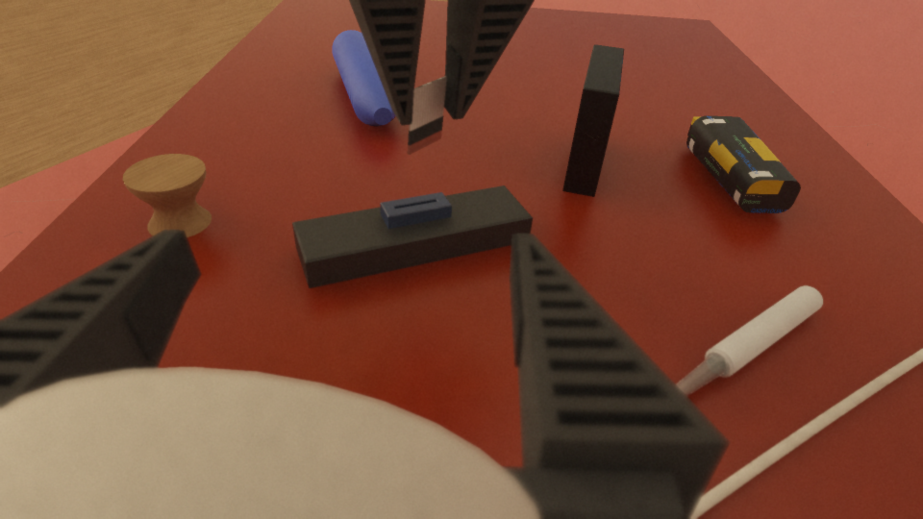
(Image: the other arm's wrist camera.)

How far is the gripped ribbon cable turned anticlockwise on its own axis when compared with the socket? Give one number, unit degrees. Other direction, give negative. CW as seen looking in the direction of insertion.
26.4
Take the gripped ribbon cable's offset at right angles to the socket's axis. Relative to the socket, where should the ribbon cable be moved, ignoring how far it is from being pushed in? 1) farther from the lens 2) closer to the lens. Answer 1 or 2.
1
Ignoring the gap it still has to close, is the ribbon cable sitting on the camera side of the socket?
Yes
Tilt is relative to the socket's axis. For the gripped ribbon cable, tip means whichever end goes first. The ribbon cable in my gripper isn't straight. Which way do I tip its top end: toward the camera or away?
Away from the camera.
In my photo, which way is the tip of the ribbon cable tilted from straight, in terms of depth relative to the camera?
Away from the camera
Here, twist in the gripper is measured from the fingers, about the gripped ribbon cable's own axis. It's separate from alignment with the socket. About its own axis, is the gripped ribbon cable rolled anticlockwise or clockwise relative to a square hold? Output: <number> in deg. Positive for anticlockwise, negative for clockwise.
26.4
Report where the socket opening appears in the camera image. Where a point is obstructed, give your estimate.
[416, 203]
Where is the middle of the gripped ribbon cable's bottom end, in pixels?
[424, 146]
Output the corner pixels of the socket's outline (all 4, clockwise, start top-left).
[394, 206], [436, 198], [437, 201], [395, 208]
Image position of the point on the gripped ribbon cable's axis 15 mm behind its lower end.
[427, 110]
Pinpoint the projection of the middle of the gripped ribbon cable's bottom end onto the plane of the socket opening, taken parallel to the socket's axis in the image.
[423, 208]
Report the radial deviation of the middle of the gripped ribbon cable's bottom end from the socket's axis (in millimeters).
4.5
